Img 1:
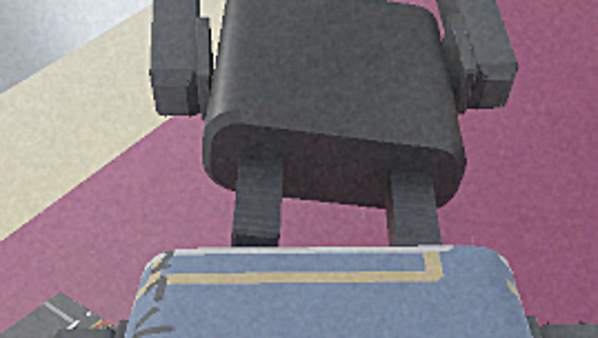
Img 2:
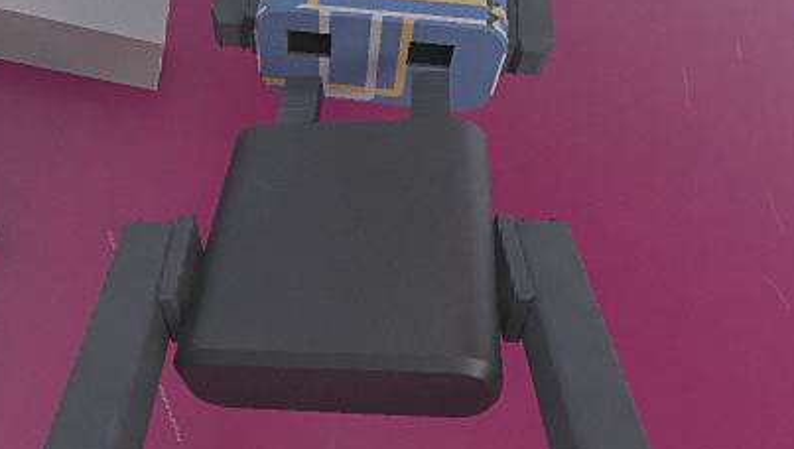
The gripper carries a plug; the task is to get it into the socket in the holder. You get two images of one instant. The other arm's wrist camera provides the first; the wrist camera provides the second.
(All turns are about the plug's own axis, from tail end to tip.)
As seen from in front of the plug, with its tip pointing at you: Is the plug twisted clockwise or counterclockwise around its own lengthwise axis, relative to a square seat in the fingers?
Clockwise
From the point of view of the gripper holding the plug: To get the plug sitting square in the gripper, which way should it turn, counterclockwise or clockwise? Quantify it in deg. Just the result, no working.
Clockwise, 7°
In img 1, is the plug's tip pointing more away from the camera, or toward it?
Toward
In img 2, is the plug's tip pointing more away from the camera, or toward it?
Away
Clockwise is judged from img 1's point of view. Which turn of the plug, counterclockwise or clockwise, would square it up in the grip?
Counterclockwise
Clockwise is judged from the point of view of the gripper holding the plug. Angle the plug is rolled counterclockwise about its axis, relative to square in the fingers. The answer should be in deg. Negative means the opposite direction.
+7
